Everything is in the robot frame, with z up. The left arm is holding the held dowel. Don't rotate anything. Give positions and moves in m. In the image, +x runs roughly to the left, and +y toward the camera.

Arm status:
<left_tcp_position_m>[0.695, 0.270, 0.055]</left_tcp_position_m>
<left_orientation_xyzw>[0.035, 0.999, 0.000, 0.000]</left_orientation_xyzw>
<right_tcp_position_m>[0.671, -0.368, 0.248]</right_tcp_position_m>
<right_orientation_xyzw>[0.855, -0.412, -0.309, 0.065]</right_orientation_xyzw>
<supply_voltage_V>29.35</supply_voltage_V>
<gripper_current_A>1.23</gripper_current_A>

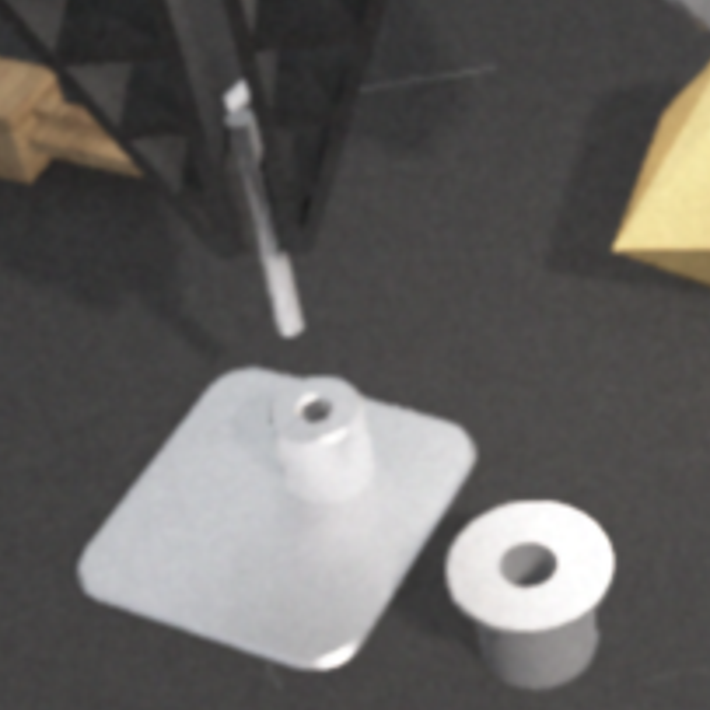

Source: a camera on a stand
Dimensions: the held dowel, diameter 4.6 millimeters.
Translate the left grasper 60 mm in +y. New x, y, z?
[0.695, 0.330, 0.055]
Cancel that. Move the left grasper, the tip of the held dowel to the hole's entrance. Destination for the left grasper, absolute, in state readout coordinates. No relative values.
[0.692, 0.280, 0.043]
